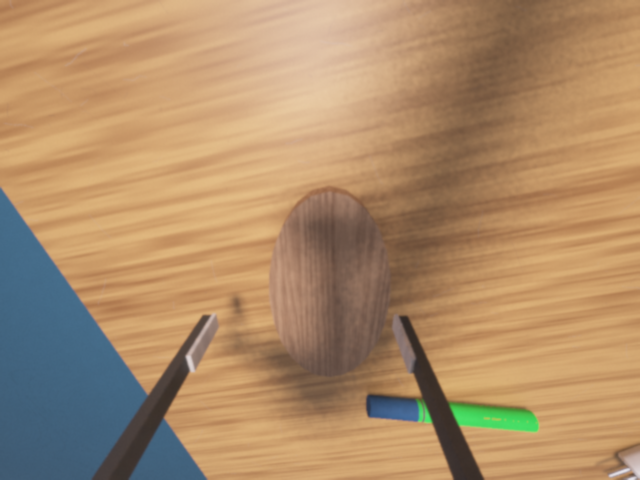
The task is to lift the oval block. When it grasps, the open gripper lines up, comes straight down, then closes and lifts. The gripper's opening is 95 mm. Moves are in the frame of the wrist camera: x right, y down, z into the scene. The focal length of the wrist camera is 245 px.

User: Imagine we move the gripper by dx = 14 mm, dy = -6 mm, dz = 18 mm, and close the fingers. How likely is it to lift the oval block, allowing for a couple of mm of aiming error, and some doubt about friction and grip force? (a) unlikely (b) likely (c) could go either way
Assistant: c

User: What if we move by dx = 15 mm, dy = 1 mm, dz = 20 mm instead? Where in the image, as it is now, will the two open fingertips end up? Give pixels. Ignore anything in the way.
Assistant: (255, 310) and (407, 311)
